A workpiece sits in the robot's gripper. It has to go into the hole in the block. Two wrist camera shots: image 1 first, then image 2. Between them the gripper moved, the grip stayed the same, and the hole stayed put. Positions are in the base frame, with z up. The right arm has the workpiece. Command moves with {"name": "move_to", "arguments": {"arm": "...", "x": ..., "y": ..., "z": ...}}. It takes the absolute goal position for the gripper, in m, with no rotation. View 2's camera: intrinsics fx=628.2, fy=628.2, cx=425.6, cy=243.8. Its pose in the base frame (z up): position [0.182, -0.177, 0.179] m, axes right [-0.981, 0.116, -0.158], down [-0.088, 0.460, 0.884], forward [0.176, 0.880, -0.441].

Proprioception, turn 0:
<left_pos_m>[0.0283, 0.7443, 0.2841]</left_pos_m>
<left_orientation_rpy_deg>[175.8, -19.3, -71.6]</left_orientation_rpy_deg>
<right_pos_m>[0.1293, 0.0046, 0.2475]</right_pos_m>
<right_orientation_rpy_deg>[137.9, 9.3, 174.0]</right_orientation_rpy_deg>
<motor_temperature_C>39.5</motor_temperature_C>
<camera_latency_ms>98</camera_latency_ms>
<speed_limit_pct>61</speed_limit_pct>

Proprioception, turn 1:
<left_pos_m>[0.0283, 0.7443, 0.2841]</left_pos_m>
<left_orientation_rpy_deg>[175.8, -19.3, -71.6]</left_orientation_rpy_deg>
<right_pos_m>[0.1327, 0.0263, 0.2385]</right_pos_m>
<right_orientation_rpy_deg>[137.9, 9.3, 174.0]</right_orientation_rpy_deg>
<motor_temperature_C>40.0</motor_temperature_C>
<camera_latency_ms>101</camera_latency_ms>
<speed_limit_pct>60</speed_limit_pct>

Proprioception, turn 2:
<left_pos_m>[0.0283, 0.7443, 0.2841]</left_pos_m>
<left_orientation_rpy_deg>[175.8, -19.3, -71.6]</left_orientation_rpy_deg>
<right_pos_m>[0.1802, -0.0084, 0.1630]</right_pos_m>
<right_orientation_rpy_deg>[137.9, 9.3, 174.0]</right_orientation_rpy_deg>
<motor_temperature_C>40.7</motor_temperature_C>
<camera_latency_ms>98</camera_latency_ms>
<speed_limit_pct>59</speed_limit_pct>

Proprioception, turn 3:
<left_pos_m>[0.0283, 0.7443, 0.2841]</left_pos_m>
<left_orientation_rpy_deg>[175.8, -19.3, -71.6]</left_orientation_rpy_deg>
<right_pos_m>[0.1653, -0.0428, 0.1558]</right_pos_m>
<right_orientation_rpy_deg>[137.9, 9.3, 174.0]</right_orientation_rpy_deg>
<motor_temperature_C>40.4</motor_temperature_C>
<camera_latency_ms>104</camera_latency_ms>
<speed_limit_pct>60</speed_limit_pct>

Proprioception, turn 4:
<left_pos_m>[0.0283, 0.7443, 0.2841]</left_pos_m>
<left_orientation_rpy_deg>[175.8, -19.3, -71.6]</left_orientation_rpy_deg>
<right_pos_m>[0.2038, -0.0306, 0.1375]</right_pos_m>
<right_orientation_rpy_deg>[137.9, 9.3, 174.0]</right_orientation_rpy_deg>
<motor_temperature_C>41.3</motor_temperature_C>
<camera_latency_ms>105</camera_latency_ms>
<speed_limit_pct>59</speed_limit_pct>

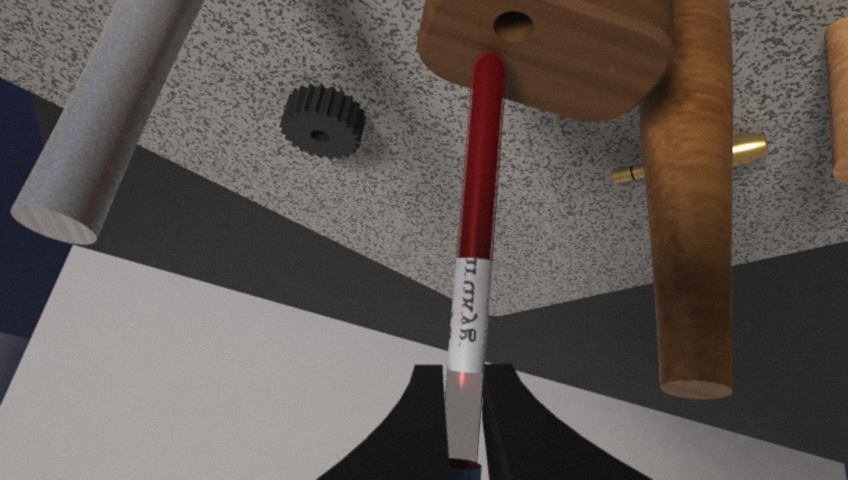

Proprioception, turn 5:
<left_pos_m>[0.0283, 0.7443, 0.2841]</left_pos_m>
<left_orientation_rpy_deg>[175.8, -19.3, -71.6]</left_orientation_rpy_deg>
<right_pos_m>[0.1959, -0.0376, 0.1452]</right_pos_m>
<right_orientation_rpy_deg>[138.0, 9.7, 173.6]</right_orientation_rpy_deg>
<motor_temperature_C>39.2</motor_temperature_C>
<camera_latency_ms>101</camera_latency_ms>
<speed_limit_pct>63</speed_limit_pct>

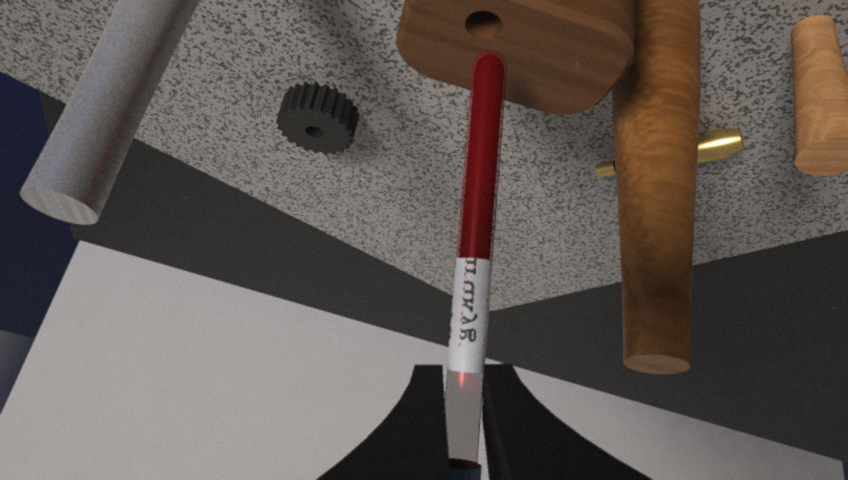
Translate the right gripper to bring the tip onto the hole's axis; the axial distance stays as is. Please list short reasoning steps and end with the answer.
Now at [0.1959, -0.0376, 0.1452]
Move by [0.0026, -0.0004, 0.0000]
x: 0.1959 + 0.0026 = 0.1985
y: -0.0376 - 0.0004 = -0.0380
z: 0.1452 + 0.0000 = 0.1452
=> {"name": "move_to", "arguments": {"arm": "right", "x": 0.1985, "y": -0.0380, "z": 0.1452}}

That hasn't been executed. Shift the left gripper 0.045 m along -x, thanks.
{"name": "move_to", "arguments": {"arm": "left", "x": -0.0167, "y": 0.7443, "z": 0.2841}}

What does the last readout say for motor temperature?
39.2 C

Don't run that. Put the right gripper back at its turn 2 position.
{"name": "move_to", "arguments": {"arm": "right", "x": 0.1802, "y": -0.0084, "z": 0.1630}}
